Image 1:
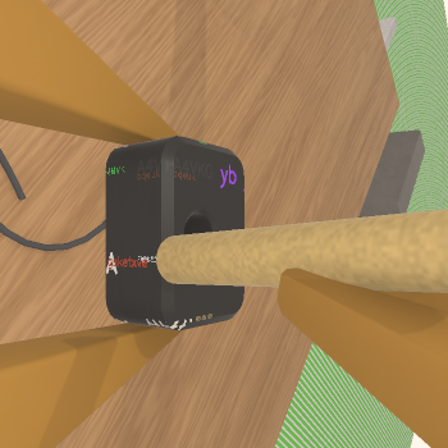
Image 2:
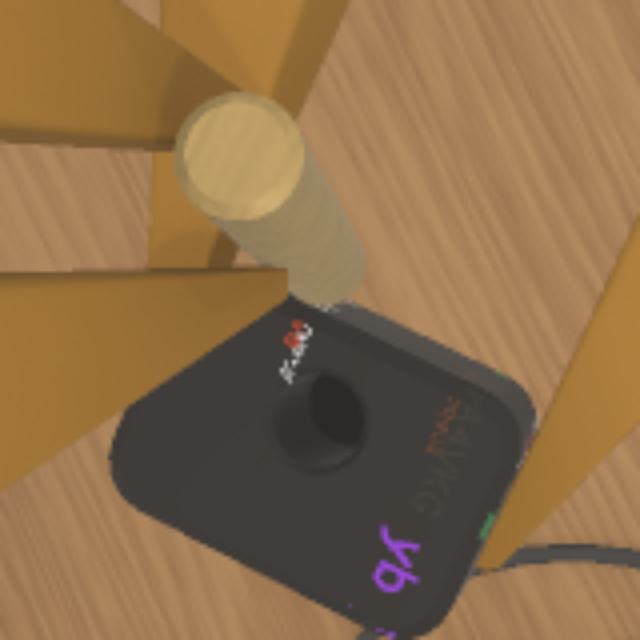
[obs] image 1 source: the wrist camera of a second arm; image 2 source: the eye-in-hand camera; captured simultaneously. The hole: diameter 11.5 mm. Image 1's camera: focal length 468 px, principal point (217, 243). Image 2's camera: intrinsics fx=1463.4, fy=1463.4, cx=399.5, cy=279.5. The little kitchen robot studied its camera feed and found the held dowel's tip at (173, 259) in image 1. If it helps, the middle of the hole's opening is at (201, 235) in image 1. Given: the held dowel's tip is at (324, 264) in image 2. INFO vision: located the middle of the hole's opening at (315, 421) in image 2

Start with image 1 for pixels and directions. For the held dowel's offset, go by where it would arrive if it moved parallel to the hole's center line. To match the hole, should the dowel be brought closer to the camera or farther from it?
Farther

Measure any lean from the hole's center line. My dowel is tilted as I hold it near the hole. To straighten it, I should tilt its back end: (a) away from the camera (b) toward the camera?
a

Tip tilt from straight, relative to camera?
11° away from the camera.

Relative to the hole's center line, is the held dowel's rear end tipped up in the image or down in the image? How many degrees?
up, 2°

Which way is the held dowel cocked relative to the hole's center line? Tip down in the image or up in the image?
down
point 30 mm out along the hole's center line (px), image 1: (310, 234)
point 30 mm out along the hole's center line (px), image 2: (244, 457)
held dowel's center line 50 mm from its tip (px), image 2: (256, 178)
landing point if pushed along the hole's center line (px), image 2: (339, 263)
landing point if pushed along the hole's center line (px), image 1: (147, 258)
